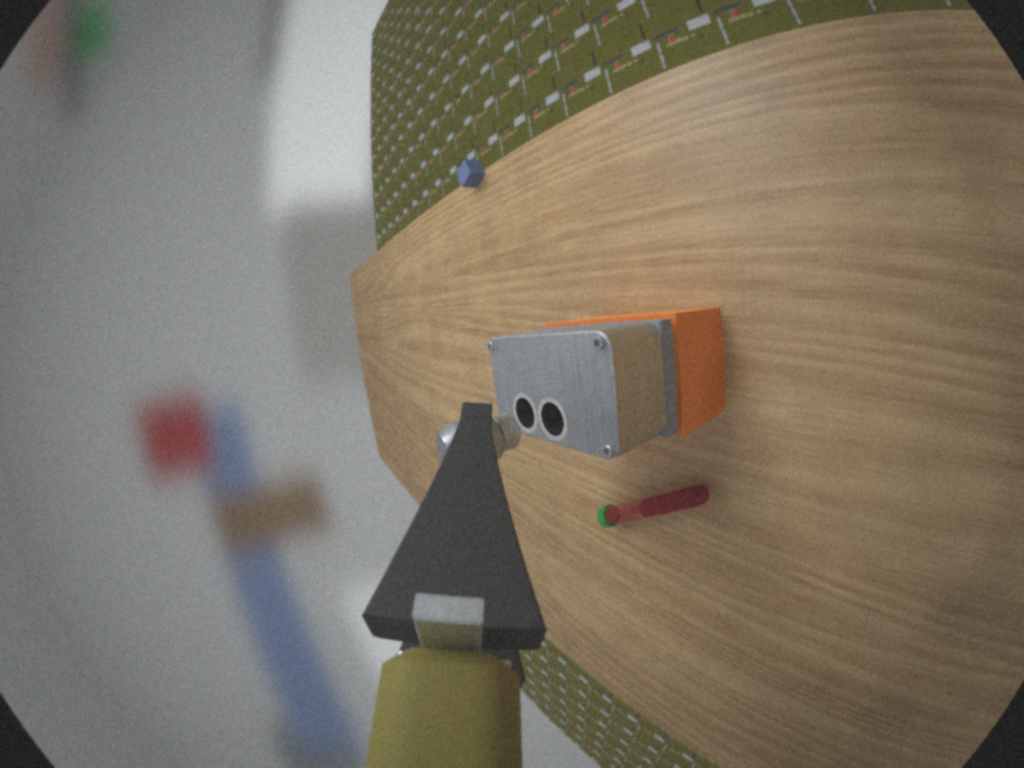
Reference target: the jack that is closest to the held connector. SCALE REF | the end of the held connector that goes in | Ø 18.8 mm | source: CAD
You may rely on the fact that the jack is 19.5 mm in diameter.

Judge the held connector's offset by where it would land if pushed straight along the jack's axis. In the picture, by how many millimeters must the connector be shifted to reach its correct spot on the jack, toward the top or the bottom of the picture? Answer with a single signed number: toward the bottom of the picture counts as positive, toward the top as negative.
+1.5 mm
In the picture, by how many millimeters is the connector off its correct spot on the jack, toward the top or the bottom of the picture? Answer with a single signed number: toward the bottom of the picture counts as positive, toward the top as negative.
-1.5 mm
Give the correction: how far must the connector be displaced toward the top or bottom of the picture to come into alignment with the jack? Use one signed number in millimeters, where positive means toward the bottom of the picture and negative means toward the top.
+1.5 mm
